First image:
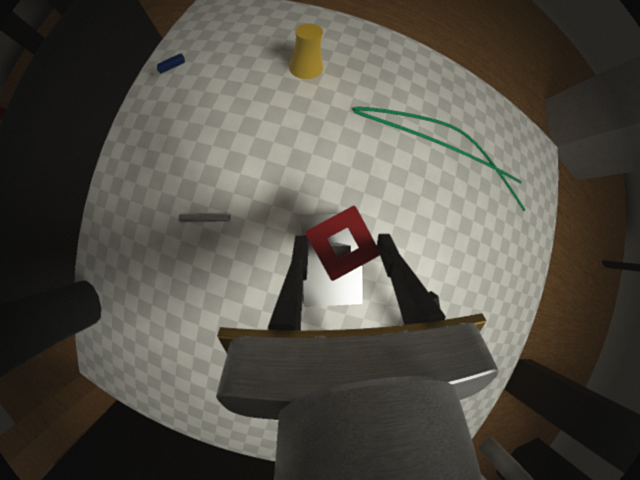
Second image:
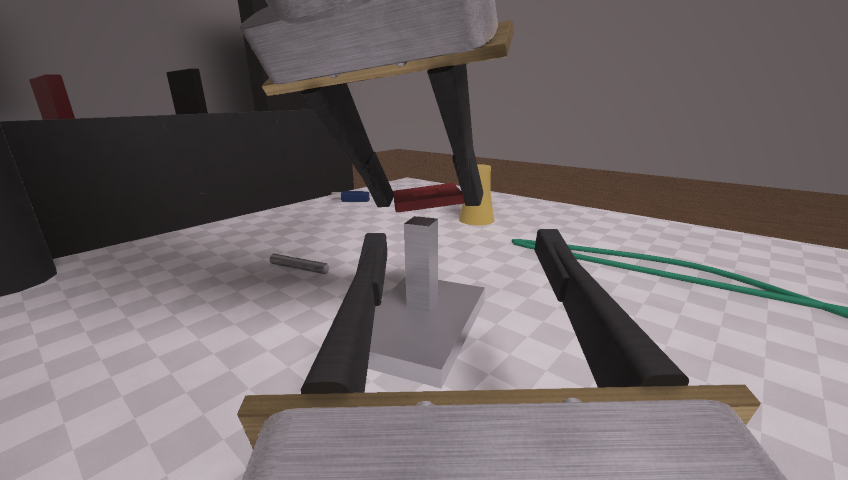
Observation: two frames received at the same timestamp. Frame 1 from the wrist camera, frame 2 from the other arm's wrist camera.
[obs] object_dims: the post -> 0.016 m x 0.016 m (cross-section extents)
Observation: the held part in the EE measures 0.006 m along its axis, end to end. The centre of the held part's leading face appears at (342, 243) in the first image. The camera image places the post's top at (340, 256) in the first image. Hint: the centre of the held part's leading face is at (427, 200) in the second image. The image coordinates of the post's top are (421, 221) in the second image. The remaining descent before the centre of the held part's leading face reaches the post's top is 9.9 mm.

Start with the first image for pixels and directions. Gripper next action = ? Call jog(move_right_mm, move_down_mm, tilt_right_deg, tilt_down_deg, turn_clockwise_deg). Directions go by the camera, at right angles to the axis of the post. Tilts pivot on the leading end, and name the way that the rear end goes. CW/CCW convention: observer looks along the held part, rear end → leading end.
jog(0.4, 10.4, 6, 0, 27)

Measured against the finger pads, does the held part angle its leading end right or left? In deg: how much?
Can't tell exactly from this view: somewhere between 20° left and 11° right. A closer look or another angle would help.

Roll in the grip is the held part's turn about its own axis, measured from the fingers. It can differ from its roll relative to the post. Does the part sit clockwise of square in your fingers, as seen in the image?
No

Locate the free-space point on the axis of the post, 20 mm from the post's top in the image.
(346, 259)

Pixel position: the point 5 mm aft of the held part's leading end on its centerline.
(343, 243)

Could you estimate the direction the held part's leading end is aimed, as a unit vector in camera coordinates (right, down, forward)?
[0.01, -0.03, 1.00]

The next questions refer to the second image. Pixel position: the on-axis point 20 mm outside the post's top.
(420, 188)

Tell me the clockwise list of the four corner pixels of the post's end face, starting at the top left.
(403, 223), (414, 216), (438, 218), (428, 226)

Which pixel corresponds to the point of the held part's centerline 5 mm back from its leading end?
(426, 193)

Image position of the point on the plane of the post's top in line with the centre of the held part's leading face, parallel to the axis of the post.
(427, 216)

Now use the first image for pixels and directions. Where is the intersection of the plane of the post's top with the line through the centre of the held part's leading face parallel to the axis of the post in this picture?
(340, 242)
